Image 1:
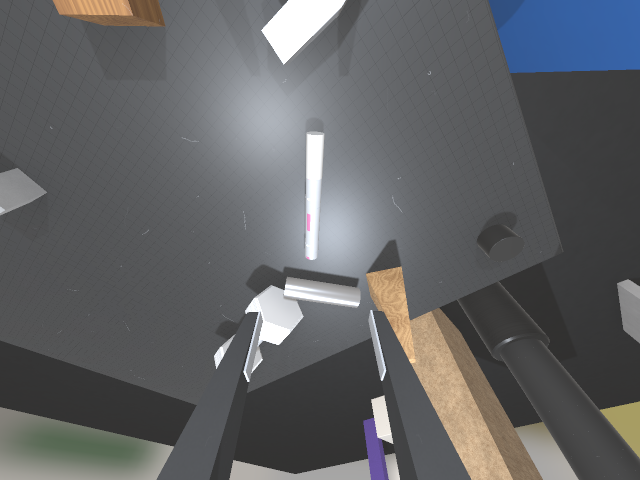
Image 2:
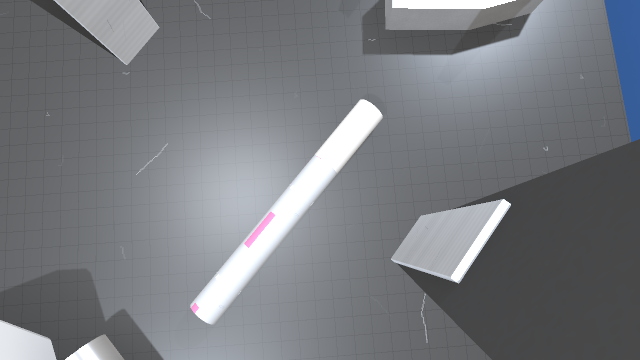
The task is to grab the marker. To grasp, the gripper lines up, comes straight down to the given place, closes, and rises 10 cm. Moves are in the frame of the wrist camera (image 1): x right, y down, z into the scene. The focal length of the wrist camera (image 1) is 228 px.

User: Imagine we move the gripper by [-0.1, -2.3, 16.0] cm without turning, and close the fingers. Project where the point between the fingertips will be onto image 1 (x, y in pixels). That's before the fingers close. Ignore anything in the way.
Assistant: [317, 254]

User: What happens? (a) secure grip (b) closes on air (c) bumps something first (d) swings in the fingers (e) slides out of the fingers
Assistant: a
